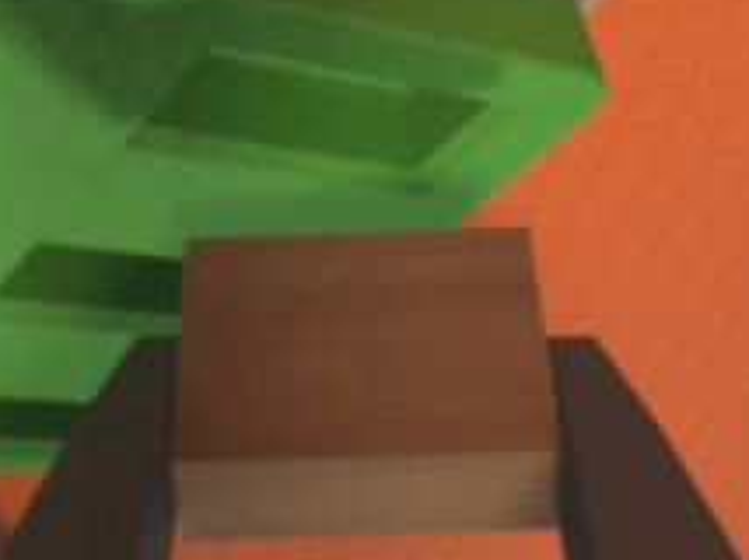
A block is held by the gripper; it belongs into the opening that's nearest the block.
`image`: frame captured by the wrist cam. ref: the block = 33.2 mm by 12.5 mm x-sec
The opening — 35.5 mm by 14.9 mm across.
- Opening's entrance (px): [327, 127]
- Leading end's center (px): [358, 273]
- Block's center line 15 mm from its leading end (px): [364, 405]
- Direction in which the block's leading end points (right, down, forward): [0.00, -0.62, 0.78]
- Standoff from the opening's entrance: 0.0164 m
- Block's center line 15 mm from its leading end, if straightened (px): [391, 419]
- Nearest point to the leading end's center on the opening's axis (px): [359, 268]
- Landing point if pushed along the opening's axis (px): [325, 132]
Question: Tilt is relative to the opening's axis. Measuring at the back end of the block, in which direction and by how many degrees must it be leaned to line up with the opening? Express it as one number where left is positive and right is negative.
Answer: -8°
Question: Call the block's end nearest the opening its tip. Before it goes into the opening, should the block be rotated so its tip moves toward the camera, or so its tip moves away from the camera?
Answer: It should be rotated so its tip moves toward the camera.
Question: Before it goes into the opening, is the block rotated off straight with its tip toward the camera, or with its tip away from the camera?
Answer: It's rotated with its tip away from the camera.
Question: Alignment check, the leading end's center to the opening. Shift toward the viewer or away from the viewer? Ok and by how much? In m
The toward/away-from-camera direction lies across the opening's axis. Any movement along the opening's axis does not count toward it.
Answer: 0.0010 m toward
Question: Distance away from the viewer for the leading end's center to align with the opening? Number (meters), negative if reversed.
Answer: -0.0010
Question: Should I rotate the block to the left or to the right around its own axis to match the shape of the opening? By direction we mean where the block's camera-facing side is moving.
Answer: Right
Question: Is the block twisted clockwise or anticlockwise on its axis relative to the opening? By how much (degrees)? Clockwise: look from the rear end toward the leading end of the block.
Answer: 34 deg anticlockwise
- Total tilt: 16 deg
